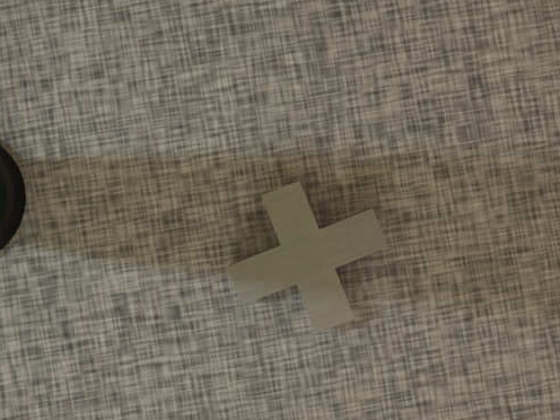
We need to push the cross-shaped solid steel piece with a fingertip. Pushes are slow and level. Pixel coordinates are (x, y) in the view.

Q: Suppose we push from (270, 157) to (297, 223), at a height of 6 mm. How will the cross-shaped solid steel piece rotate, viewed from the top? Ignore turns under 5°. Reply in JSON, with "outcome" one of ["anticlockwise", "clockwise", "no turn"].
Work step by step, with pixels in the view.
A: In the view, it goes mostly down.
The center of mass is at (307, 255).
The push's line passes through the center of mass.
Pushing down, through the center of mass, slides it with almost no turn.
Answer: {"outcome": "no turn"}
